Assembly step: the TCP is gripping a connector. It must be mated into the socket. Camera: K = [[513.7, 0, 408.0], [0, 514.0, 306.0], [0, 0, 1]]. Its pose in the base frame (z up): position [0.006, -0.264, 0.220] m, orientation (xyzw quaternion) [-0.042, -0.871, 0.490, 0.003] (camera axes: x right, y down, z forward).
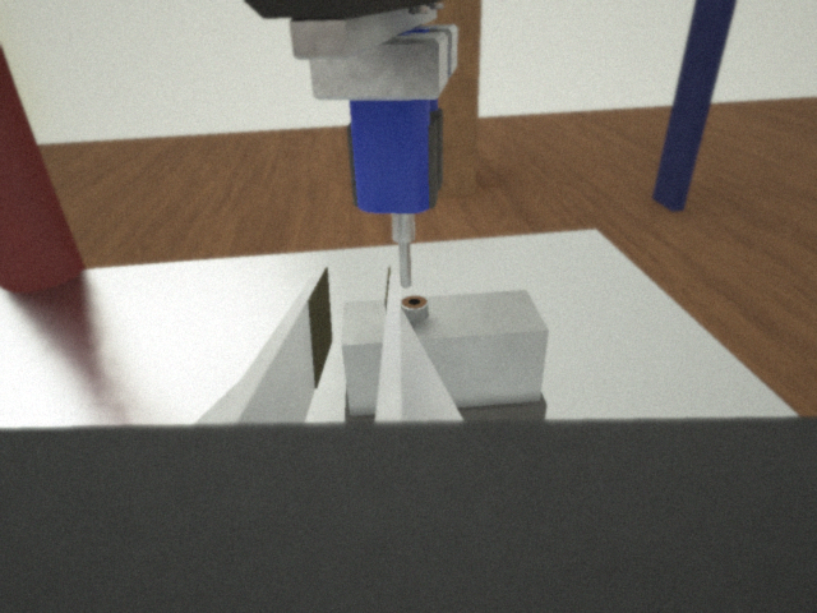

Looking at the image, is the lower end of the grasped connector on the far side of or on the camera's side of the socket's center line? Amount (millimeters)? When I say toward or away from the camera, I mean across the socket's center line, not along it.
1 mm to the camera's side
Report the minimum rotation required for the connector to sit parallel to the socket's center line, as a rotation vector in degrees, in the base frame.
[0, 0, 0]
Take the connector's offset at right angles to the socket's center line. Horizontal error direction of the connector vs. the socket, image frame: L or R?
L
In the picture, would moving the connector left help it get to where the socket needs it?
No
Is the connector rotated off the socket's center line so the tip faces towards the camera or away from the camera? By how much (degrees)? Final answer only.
0°
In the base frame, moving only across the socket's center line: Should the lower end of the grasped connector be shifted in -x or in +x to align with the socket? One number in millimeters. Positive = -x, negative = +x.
3
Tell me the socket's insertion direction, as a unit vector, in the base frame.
[0.00, 0.00, -1.00]
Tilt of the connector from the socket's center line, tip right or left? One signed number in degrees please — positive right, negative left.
0
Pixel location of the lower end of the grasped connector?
(406,286)
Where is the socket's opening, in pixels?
(414,301)
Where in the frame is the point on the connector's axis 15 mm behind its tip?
(404,247)
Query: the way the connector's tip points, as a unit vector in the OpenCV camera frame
[0.04, 0.85, 0.52]
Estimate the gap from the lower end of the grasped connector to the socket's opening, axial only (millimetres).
7
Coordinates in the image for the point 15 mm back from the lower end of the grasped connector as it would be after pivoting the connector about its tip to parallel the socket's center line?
(404,247)
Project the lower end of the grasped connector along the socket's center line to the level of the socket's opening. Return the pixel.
(406,303)
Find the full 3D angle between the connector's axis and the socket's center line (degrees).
0
